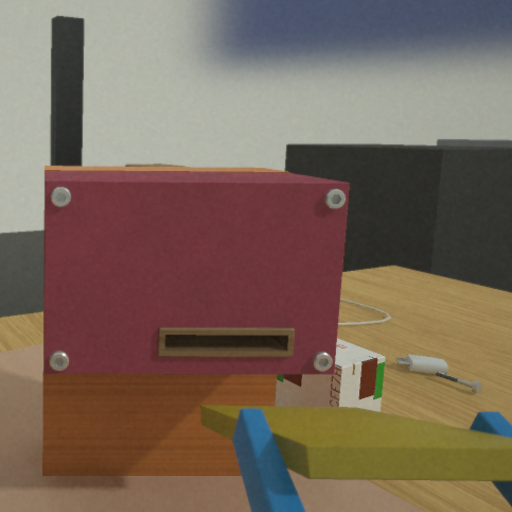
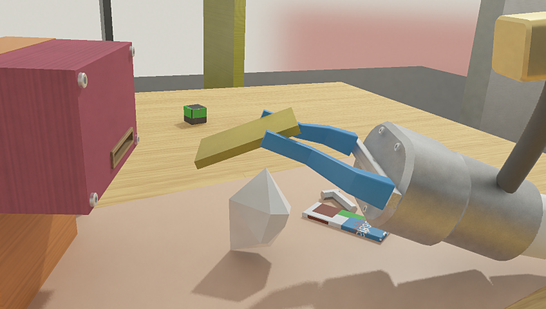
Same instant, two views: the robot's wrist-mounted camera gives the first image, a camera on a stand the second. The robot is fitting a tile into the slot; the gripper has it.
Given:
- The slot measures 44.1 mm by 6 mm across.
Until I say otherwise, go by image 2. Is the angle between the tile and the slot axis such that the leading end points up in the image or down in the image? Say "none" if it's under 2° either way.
Down

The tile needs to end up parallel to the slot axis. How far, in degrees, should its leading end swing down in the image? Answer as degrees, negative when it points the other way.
-21

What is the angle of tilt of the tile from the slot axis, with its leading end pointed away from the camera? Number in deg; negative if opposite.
8

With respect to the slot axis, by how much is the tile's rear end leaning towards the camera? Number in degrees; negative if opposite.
8

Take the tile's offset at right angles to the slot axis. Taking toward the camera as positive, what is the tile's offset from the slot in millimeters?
-0.8 mm

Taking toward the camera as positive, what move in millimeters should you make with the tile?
0.8 mm

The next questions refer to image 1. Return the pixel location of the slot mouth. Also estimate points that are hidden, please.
[226, 343]

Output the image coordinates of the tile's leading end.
[278, 416]

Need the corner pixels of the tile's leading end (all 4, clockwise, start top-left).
[200, 405], [355, 407], [357, 427], [201, 425]

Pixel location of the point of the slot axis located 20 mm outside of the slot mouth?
[247, 366]

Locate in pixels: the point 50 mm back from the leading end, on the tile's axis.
[390, 449]

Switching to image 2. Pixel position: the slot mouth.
[124, 146]

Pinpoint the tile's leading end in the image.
[199, 153]

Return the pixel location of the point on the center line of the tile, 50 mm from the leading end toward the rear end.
[276, 126]

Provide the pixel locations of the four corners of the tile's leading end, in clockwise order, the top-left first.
[201, 138], [204, 145], [197, 169], [193, 161]

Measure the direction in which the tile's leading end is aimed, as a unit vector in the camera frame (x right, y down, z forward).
[-0.94, 0.33, 0.07]

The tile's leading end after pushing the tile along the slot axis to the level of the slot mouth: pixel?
[124, 151]

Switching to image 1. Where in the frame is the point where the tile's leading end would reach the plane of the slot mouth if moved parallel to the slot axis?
[225, 351]

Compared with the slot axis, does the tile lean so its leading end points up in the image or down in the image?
Down

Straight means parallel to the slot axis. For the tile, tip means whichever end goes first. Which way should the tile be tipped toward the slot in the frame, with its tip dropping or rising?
rising
